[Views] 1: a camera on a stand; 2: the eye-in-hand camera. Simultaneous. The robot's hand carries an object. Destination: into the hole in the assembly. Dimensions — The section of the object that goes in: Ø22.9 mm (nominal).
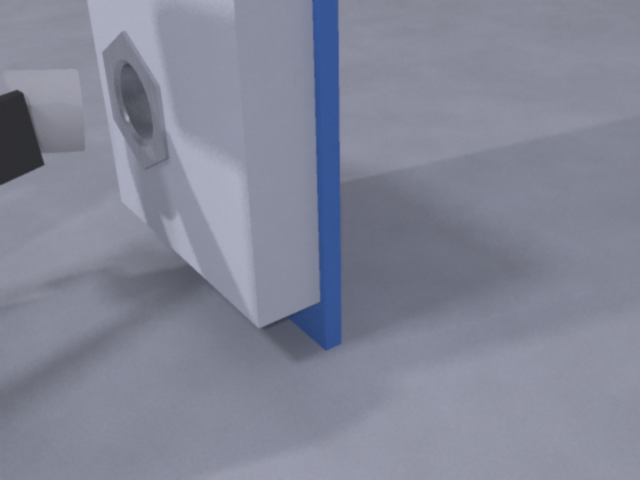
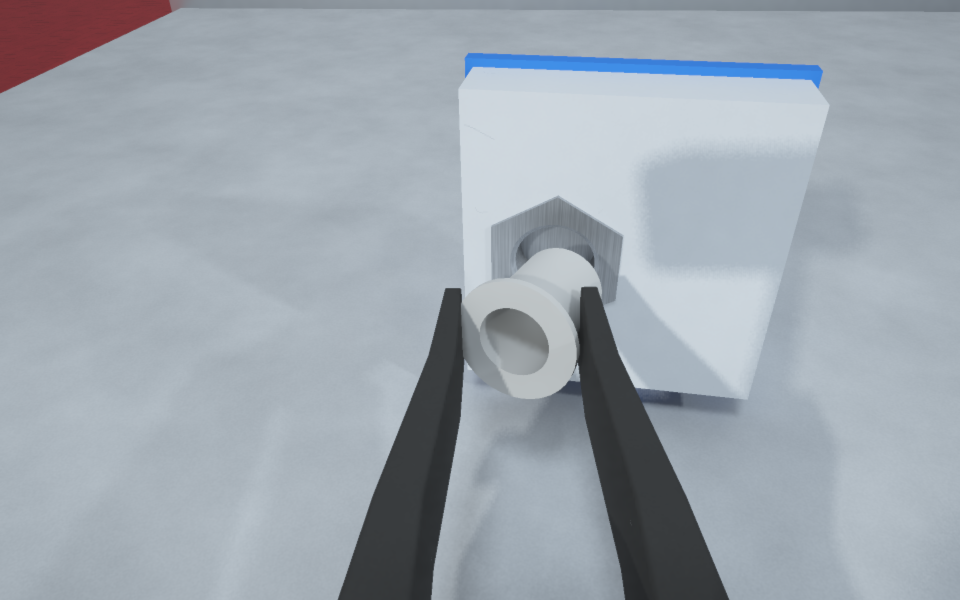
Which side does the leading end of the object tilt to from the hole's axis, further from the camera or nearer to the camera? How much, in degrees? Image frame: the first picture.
Nearer, 13°

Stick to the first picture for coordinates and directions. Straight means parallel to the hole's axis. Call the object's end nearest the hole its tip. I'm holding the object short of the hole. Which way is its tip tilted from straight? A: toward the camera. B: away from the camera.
A

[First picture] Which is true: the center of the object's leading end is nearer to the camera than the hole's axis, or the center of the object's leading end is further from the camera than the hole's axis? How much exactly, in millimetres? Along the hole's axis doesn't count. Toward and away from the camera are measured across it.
Nearer, 4.1 mm

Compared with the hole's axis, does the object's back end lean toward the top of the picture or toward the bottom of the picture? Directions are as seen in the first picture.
Up

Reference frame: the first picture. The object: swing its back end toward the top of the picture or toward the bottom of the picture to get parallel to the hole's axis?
Down
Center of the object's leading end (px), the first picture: (80, 110)
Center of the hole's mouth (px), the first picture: (132, 103)
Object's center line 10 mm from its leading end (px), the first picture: (42, 112)
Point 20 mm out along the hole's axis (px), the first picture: (67, 120)
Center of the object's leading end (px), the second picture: (560, 287)
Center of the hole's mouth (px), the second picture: (554, 264)
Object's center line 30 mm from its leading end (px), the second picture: (516, 338)
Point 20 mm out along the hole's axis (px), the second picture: (547, 302)
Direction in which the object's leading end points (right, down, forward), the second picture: [0.44, -0.41, 0.80]
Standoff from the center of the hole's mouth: 16.9 mm
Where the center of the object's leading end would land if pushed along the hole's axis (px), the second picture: (565, 256)
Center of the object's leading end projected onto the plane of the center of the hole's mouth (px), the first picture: (135, 96)
